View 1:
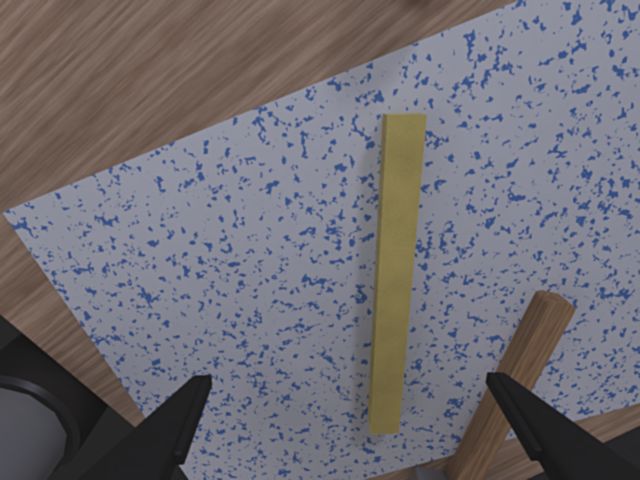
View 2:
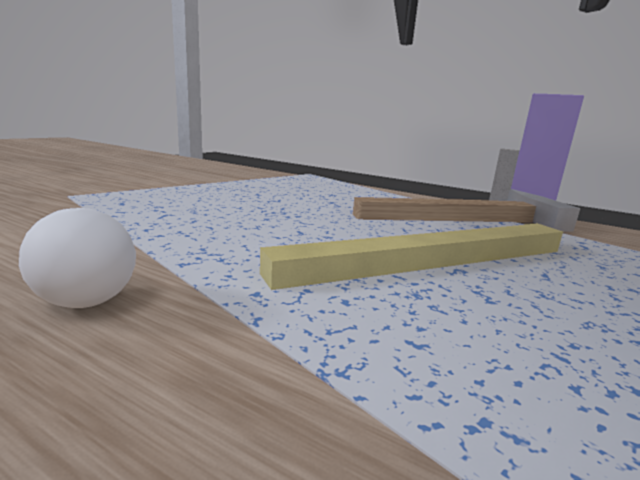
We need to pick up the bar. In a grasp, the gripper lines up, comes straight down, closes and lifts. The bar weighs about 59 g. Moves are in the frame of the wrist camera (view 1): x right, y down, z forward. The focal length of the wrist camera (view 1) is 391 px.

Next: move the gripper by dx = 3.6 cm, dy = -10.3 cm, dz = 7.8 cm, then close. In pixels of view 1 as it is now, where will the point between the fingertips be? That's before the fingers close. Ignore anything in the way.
[405, 129]

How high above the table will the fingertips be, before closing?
1.0 cm

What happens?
It's held firmly, and lifts cleanly.

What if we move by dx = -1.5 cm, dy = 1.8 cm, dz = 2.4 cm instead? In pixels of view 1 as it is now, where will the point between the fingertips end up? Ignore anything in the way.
[305, 403]
